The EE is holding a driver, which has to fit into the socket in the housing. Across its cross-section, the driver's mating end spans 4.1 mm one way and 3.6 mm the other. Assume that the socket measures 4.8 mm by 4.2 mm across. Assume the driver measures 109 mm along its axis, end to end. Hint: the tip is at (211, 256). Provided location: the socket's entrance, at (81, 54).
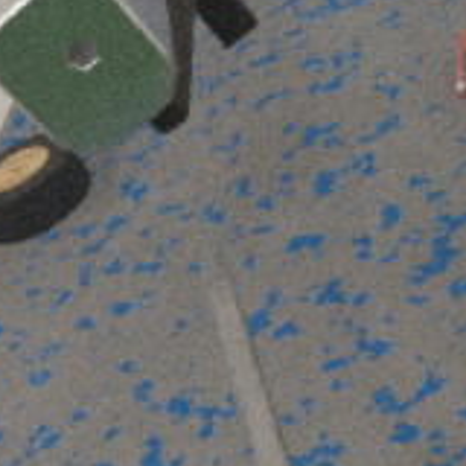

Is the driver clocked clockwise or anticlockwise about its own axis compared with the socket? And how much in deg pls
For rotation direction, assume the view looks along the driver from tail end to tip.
clockwise, 15°
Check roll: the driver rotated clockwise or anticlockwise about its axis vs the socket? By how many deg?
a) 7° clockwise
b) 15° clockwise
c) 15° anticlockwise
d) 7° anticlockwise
b
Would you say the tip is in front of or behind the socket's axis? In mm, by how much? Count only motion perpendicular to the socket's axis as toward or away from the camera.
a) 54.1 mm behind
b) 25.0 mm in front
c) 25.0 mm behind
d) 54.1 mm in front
c
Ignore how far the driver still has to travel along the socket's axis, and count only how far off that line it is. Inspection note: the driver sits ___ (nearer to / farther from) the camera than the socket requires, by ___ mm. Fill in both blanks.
Farther from, 25.0 mm
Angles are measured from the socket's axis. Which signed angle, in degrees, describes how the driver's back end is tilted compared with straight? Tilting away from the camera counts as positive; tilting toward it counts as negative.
-2°
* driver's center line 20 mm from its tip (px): (234, 330)
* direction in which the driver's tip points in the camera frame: [-0.09, -0.60, 0.79]
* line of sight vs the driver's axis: 32°
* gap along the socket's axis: 20.1 mm
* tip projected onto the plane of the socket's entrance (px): (201, 189)
